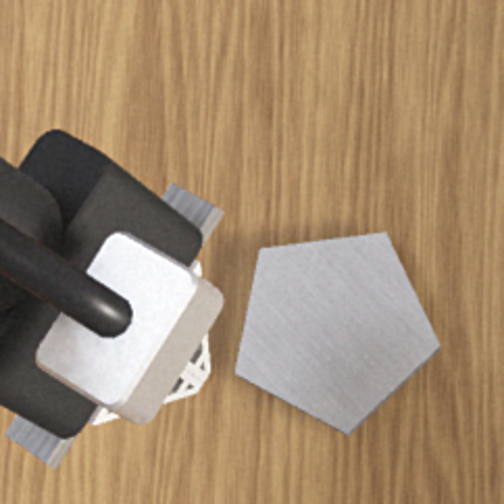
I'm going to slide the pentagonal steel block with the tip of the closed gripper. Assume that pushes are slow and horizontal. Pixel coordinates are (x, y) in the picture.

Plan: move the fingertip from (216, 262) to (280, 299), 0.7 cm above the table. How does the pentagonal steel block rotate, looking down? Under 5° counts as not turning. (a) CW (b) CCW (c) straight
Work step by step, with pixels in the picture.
In the picture, it goes mostly right.
The center of mass is at (334, 328).
The push's line passes through the center of mass.
Pushing right, through the center of mass, slides it with almost no turn.
Answer: c
